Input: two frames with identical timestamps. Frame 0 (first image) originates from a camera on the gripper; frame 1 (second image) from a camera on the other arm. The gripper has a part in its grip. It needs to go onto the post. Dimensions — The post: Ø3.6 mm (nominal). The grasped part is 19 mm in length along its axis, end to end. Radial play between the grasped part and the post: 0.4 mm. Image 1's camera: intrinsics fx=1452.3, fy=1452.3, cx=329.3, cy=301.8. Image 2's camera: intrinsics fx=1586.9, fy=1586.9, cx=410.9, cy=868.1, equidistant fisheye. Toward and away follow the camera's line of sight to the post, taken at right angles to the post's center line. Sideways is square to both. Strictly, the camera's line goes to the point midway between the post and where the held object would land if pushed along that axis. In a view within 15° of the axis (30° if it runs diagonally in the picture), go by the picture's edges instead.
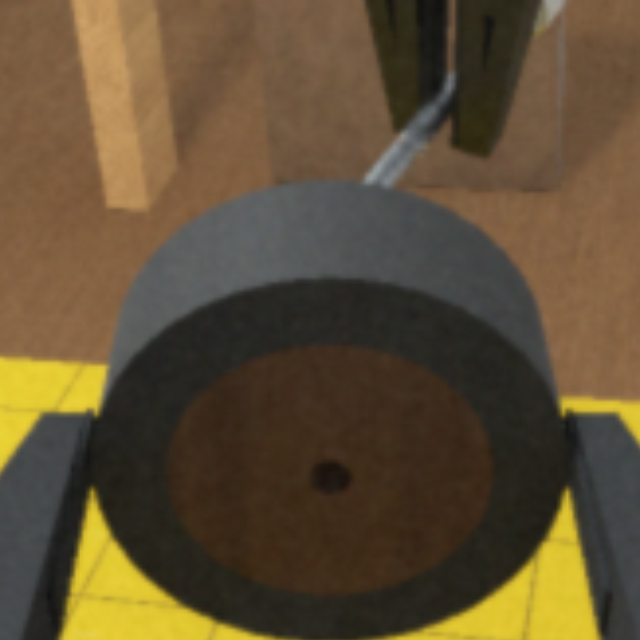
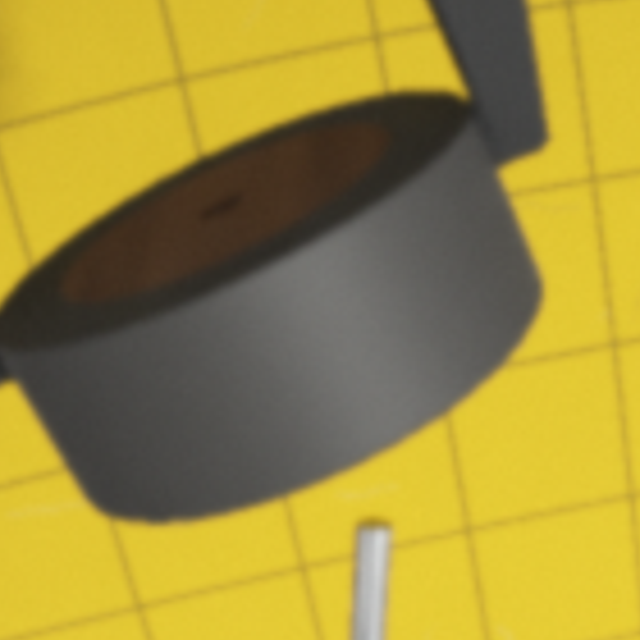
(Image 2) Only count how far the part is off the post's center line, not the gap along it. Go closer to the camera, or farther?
Closer.
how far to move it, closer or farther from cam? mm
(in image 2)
closer, 5 mm
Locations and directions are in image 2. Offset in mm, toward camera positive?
-5 mm
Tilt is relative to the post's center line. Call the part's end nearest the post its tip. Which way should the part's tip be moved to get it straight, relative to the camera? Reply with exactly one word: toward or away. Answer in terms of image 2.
toward
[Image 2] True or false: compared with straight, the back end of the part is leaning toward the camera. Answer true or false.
true
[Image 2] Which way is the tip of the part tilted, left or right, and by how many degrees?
Right, 26 degrees
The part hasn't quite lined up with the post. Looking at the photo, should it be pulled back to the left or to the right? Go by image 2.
It should be pulled back to the right.
